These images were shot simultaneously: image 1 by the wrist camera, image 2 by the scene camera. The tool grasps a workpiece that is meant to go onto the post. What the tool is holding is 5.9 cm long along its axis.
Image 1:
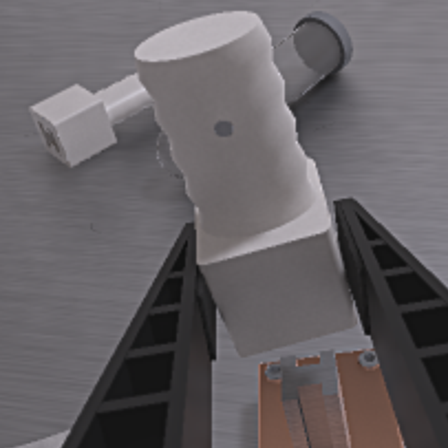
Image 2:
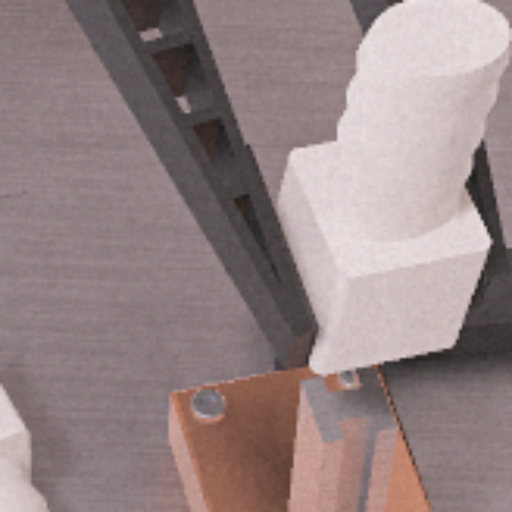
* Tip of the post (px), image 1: (308, 374)
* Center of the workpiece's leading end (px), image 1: (292, 301)
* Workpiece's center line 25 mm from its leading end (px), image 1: (257, 205)
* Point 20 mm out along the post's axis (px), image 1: (295, 313)
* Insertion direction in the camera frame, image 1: [0.12, 0.77, 0.63]
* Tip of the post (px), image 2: (349, 403)
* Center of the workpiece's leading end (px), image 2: (359, 300)
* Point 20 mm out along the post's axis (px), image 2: (359, 328)
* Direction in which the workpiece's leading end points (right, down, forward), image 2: [-0.15, 0.49, 0.86]
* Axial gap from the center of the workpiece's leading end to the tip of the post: 25.2 mm
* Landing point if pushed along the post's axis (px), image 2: (346, 396)
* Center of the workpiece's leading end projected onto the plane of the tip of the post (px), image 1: (308, 380)
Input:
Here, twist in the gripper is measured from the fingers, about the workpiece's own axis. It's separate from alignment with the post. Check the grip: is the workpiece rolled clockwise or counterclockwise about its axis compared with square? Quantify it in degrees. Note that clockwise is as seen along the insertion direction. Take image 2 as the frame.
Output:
0°
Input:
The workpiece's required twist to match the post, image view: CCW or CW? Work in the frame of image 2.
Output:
CW
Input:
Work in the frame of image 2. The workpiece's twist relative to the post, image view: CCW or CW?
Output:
CCW
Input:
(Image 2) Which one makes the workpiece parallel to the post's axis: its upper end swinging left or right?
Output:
Left
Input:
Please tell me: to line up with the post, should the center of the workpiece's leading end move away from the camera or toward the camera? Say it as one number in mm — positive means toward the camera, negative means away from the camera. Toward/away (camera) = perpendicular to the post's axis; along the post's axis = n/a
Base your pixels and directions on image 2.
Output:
1.4
